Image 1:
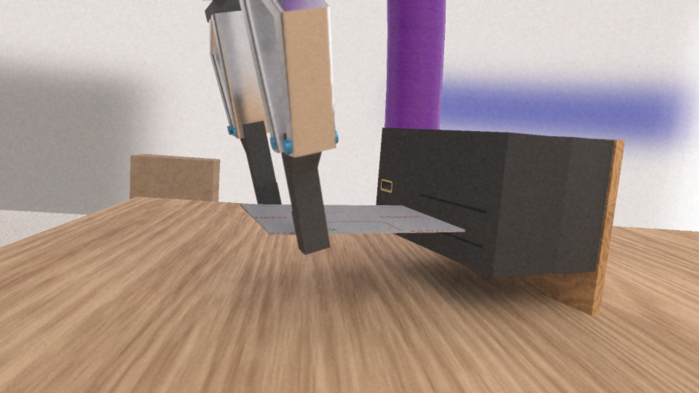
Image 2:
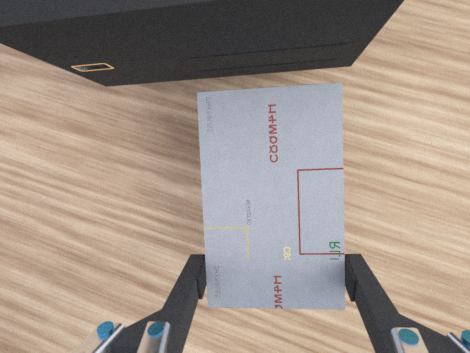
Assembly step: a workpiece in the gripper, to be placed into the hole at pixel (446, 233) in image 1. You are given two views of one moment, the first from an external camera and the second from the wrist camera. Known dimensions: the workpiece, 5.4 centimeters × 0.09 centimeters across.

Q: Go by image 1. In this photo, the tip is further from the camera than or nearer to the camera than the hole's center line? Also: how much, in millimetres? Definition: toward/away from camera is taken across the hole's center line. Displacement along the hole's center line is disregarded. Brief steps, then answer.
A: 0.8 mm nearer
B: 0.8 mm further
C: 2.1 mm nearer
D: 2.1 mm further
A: Image 1: tip at [430, 217], hole at [446, 233]
Image 2: tip at [267, 87], hole at [266, 65]
Let g be the gap along the axis, d the offset away from image 1's camera, and s the offset downward in image 1
s ≈ -8.2 mm
In image 1 it looks 7.3 mm out along the axis: 0.81 g + 0.58 d + 0.01 s = 7.3
In image 2 it looks 0.1 mm across the axis (right is positive): -0.97 d + 0.24 s = 0.1
Solving: g = 10.6 mm, d = -2.1 mm
Answer: C

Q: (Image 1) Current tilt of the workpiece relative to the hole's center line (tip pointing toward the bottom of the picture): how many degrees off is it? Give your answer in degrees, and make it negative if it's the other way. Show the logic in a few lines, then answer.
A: Tip at [430, 217]
50 mm back along its center line: [334, 217]
If it were straight, that would be at [334, 217]
The difference has a component of 0.0 px toward the bottom of the picture
At about 2.28 px/mm, that's 0.0 / 2.28 = 0.0 mm
Its back end leans asin(0.0 / 50) = 0° that way
Answer: 0

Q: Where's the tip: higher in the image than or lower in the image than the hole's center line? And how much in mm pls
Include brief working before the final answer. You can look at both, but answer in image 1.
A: Tip at [430, 217], hole at [446, 233]
Gap along the axis ≈ 10.7 mm
Pushed straight in, it lands at [448, 217]
Its miss has a component of 16.6 px toward the top of the picture
Scale that way ≈ 2.04 px/mm
Offset = 16.6 / 2.04 = 8.1 mm
Answer: higher, 8.1 mm

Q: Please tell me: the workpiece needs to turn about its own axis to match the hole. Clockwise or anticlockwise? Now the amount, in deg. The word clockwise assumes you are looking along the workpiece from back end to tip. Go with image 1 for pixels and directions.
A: anticlockwise, 2°
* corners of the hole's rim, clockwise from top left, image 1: [418, 222], [481, 245], [481, 248], [418, 224]
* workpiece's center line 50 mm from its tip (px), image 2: [271, 218]
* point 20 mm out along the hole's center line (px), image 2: [268, 115]
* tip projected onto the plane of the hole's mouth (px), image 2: [266, 58]
